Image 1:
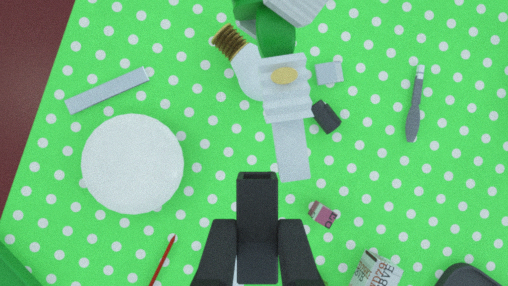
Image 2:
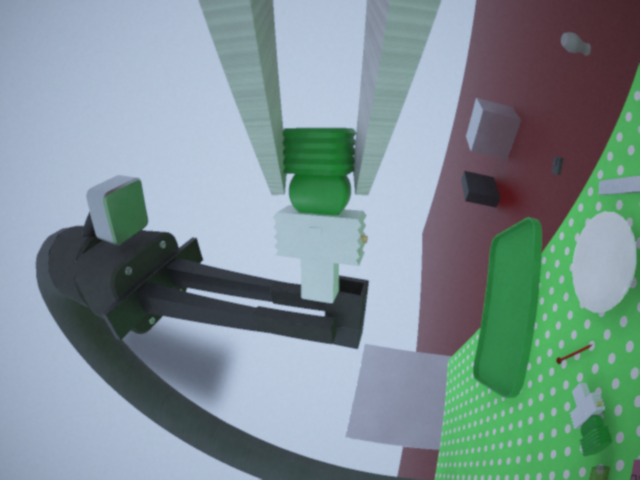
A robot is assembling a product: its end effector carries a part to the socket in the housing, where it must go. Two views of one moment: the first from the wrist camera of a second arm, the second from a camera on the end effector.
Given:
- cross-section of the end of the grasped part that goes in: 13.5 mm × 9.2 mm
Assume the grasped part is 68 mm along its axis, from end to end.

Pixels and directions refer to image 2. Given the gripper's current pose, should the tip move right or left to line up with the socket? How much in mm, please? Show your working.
Tip at [320, 295], socket at [347, 285]
Gap along the axis ≈ 1.1 mm
Pushed straight in, it lands at [320, 297]
Its miss has a component of 26.9 px left
Scale that way ≈ 2.27 px/mm
Offset = 26.9 / 2.27 = 11.9 mm
=> right, 11.9 mm

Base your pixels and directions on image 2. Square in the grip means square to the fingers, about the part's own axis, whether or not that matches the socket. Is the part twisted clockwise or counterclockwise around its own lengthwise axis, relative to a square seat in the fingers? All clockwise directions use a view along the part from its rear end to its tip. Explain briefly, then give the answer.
Across its tip, its midline runs from [306, 293] to [334, 297]
Square in the fingers, that would run from [305, 295] to [335, 295]
So it's rolled about 17° clockwise
=> clockwise

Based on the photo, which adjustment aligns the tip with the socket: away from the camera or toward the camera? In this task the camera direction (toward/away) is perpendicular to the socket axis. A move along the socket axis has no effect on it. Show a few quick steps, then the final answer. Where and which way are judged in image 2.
Image 2: tip at [320, 295], socket at [347, 285]
Image 1: tip at [293, 176], socket at [257, 175]
Let g be the gap along the axis, d the offset away from image 2's camera, and s the offset to the right in image 2
s ≈ -11.9 mm
In image 2 it looks -5.3 mm out along the axis: 0.79 g + 0.61 d + 0.03 s = -5.3
In image 1 it looks 11.8 mm across the axis (right is positive): -0.97 d - 0.23 s = 11.8
Solving: g = 1.0 mm, d = -9.3 mm
=> away

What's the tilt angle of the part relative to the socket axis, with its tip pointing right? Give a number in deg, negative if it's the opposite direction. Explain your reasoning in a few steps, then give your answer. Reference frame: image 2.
Tip at [320, 295]
50 mm back along its center line: [320, 177]
If it were straight, that would be at [320, 182]
The difference has a component of 1.2 px left
At about 2.81 px/mm, that's 1.2 / 2.81 = 0.4 mm
Its rear end leans asin(0.4 / 50) = 0° that way
=> 0

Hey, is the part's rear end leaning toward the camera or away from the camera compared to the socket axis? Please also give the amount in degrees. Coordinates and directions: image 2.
away, 9°

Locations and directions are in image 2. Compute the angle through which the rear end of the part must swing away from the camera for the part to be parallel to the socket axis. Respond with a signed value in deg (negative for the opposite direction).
-9

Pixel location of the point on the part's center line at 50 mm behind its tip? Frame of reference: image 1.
[272, 17]

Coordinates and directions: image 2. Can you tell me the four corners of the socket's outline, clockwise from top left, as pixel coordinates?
[335, 276], [364, 281], [360, 294], [330, 288]

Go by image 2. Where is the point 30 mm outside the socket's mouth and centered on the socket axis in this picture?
[351, 225]

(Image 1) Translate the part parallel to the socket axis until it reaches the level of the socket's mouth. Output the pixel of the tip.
[293, 179]

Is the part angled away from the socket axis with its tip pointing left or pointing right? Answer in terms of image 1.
right

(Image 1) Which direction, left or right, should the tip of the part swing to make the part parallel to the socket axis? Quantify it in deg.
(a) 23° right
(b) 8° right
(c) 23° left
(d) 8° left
d

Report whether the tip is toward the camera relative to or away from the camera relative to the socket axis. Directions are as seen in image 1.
toward

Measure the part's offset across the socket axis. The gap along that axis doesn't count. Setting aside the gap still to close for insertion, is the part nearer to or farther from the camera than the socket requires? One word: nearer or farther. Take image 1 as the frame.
nearer
